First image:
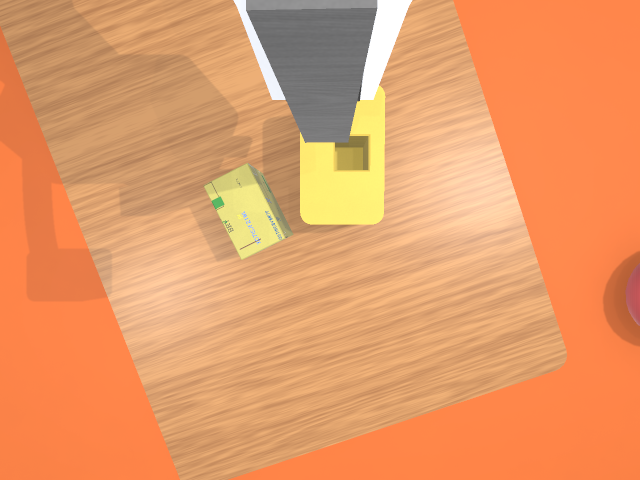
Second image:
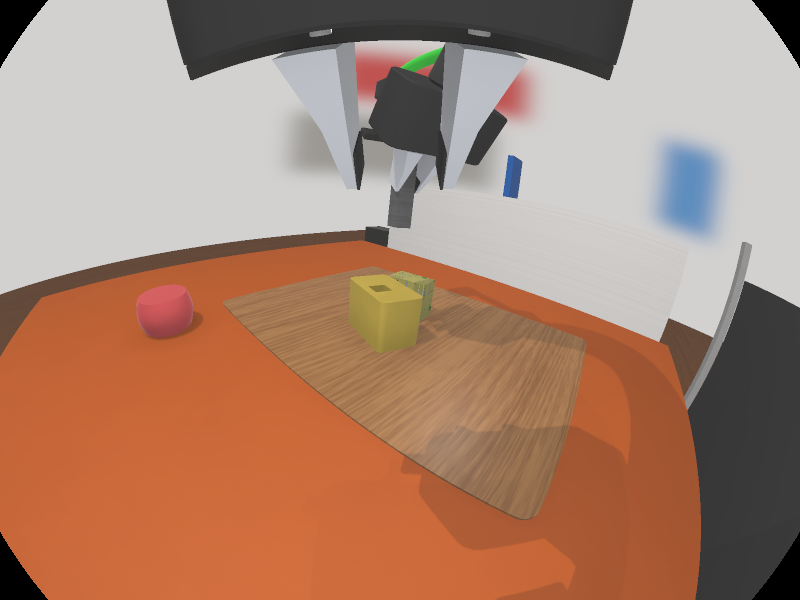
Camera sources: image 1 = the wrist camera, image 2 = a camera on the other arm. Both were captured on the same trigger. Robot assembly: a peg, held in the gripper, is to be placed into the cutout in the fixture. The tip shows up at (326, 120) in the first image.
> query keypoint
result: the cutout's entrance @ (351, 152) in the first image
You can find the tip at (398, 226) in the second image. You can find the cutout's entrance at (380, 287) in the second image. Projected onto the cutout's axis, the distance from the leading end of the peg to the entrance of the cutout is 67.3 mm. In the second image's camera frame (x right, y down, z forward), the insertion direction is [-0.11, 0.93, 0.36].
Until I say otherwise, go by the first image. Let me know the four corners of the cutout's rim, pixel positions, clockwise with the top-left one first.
(335, 135), (368, 135), (368, 169), (335, 169)
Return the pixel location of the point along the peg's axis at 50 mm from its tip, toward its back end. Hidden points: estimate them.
(322, 73)
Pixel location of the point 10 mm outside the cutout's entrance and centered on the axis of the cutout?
(353, 149)
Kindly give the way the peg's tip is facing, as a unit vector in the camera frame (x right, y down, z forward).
[0.03, -0.10, 0.99]
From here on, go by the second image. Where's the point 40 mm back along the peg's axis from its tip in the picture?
(402, 189)
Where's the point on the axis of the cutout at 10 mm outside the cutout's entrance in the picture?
(381, 279)
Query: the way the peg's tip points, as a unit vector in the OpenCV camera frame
[-0.10, 0.94, 0.33]
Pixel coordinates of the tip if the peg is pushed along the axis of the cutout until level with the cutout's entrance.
(392, 286)
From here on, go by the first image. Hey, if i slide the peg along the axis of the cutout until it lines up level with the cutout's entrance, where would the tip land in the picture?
(327, 152)
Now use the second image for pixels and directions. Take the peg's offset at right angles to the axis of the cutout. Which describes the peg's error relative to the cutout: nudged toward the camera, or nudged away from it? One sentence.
It's nudged away from the camera.
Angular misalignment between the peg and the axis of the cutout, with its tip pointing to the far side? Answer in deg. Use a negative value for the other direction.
-2
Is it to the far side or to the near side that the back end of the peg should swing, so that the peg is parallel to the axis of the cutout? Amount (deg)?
near side, 2°
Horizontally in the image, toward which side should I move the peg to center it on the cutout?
The left.
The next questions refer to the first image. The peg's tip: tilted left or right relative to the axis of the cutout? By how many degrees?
right, 1°
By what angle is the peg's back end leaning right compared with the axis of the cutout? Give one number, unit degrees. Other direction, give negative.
-1
